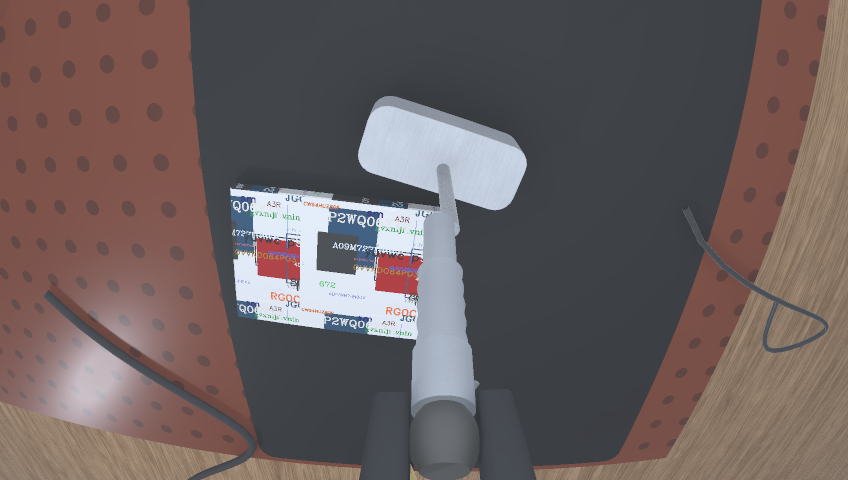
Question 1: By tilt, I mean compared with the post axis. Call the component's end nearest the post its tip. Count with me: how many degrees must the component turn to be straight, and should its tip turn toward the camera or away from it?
12 degrees, away from the camera.
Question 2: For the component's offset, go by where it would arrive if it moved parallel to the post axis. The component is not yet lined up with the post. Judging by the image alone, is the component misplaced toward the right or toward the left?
Toward the left
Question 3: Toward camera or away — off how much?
3.8 mm toward the camera.
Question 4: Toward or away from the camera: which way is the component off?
Toward the camera
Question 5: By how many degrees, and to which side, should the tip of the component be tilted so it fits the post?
2° to the left
